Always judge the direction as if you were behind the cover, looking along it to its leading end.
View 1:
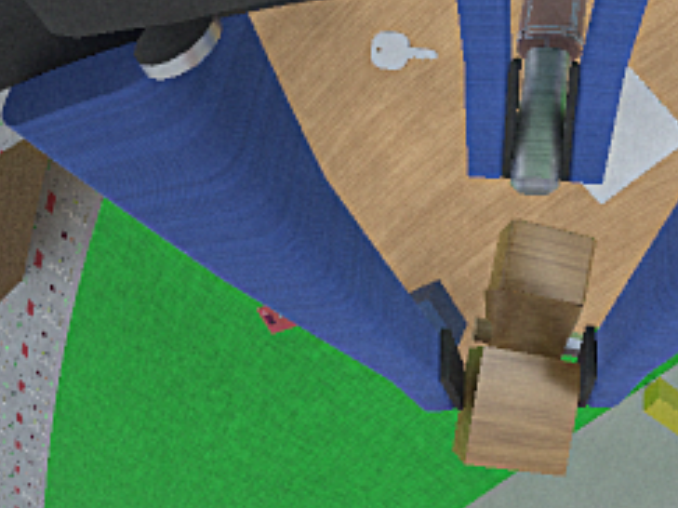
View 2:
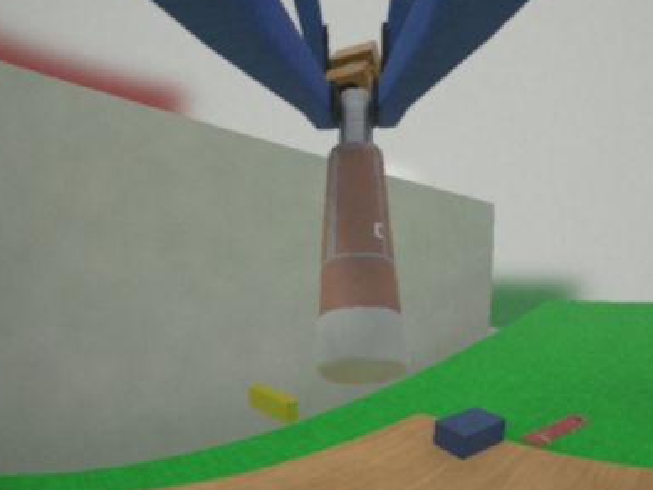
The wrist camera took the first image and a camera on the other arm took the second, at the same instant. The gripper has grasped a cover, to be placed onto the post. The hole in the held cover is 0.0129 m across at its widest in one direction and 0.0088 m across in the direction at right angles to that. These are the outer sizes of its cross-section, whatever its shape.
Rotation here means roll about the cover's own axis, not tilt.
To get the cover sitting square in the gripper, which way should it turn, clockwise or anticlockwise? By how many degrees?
14 degrees anticlockwise
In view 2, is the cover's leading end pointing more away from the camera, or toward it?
Toward
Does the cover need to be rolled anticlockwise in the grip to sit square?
Yes
